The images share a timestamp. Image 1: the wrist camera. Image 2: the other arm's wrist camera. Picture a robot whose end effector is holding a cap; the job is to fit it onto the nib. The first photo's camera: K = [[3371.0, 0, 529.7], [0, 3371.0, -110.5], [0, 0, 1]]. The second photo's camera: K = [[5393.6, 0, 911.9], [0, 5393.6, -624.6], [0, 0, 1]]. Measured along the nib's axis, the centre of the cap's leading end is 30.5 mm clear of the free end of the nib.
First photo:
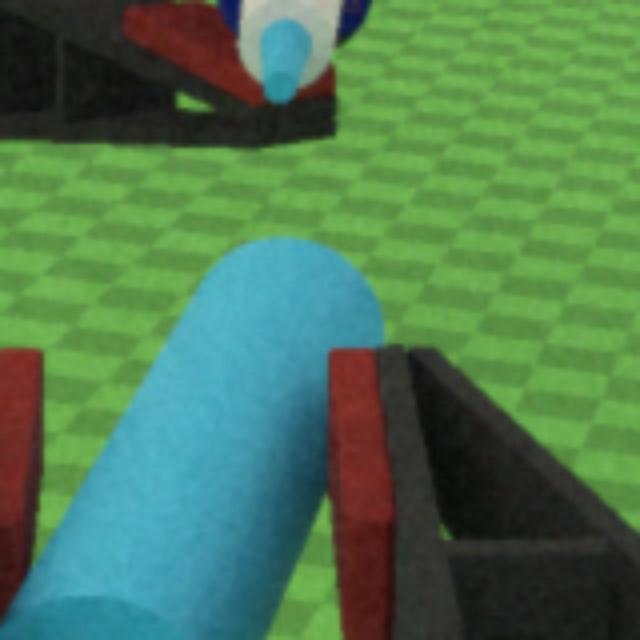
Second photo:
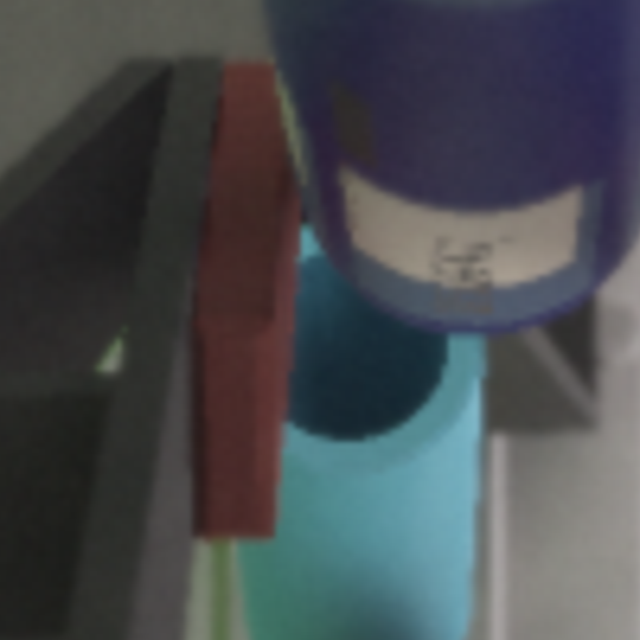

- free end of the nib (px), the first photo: (279, 87)
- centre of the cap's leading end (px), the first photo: (288, 328)
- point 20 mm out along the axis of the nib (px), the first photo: (266, 181)
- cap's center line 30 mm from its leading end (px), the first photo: (178, 549)
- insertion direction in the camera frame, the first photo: [-0.03, -0.22, 0.97]
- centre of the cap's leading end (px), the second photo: (349, 343)
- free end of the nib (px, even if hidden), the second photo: (478, 277)
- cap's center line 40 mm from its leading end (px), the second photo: (356, 571)
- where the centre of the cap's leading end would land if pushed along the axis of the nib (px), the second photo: (330, 229)
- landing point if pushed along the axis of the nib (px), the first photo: (306, 166)
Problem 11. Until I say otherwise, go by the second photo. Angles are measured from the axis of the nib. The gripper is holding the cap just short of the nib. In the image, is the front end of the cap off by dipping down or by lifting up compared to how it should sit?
up
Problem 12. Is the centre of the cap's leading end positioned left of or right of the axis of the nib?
left
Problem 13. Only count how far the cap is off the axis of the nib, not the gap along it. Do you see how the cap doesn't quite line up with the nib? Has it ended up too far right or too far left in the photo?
It's ended up too far left.
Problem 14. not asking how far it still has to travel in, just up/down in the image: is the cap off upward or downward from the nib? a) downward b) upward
b
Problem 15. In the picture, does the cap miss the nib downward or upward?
It misses upward in the picture.
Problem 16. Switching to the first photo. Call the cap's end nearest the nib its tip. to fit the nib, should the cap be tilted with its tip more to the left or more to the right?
left
